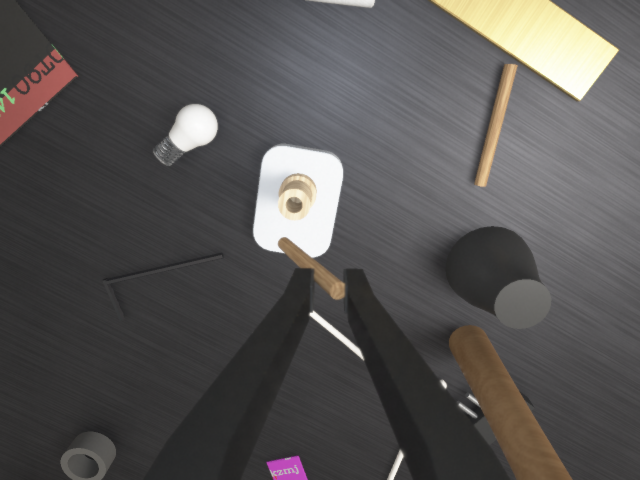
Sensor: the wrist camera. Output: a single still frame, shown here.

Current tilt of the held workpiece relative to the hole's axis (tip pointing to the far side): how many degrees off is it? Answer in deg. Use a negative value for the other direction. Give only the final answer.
11
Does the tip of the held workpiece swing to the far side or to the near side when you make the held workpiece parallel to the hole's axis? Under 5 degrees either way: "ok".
Near side
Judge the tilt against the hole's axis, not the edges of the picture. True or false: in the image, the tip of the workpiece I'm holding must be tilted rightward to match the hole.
True
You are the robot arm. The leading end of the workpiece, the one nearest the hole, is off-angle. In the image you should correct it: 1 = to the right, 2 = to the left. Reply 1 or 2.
1
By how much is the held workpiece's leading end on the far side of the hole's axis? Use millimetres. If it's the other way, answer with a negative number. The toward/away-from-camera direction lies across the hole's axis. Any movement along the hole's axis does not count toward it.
15.6
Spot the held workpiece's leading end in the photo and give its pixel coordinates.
(283, 243)
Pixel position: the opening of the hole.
(294, 205)
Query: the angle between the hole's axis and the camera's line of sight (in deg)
15
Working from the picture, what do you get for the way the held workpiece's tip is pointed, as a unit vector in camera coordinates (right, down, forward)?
[-0.35, -0.23, 0.91]
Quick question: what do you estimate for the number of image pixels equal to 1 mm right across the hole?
2.2
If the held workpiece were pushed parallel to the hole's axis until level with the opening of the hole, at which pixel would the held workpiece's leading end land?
(285, 236)
